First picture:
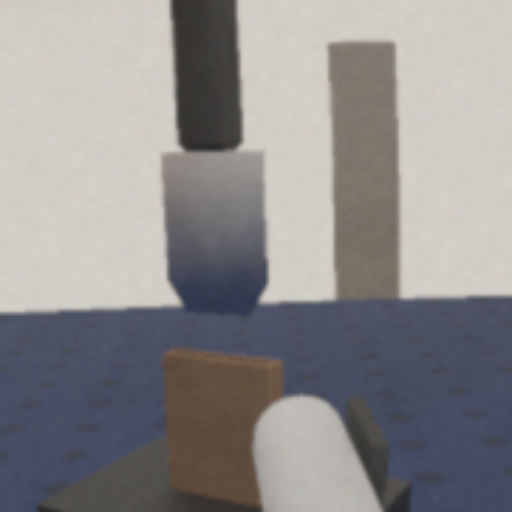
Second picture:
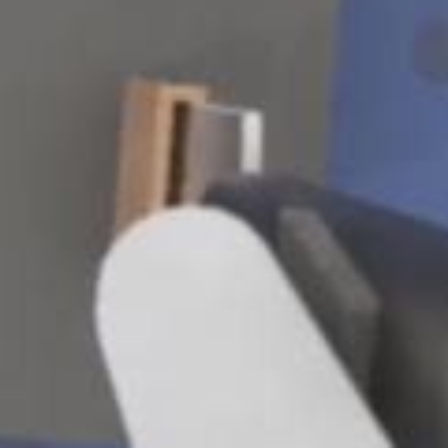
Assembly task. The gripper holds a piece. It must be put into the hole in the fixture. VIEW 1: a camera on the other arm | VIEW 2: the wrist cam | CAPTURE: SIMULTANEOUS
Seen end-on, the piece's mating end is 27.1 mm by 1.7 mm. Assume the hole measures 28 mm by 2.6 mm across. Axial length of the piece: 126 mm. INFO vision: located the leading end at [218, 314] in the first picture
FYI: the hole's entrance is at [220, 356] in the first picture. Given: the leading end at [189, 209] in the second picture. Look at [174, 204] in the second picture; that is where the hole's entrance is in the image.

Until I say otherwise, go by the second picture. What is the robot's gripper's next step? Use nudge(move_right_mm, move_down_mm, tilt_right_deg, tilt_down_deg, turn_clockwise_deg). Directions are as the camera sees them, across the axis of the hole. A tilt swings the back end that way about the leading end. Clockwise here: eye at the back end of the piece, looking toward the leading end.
nudge(-0.3, 0.3, 0, 0, 4)
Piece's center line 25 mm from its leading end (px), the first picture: [213, 213]
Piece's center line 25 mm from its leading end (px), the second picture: [224, 230]
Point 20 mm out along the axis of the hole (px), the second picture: [198, 219]
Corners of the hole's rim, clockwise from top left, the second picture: [173, 99], [192, 100], [174, 310], [155, 308]
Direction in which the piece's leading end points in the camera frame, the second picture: [0.03, -0.04, 1.00]
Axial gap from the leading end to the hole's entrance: 1.1 cm
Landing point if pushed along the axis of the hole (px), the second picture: [176, 202]
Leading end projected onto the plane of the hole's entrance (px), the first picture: [220, 356]
